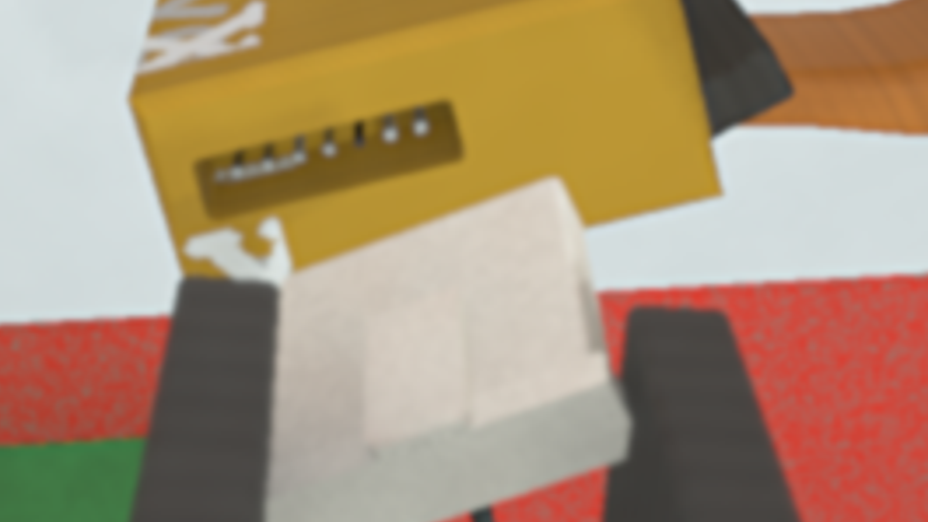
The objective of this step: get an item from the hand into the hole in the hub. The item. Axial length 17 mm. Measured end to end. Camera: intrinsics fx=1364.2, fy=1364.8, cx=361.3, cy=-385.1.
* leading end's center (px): (430, 252)
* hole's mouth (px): (328, 160)
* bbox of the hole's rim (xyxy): [189, 97, 467, 223]
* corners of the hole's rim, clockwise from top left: (189, 161), (451, 97), (467, 160), (208, 223)
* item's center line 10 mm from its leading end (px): (437, 375)
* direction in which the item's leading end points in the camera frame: [0.00, -0.30, 0.95]
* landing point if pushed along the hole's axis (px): (419, 140)
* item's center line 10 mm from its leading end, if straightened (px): (441, 356)
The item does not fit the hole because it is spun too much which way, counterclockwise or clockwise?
counterclockwise
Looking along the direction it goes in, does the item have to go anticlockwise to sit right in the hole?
No
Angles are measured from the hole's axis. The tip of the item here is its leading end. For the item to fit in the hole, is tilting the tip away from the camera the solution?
Yes
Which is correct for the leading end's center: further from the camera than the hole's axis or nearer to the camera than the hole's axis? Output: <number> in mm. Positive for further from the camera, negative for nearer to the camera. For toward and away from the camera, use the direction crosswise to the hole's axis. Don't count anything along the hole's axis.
-1.3
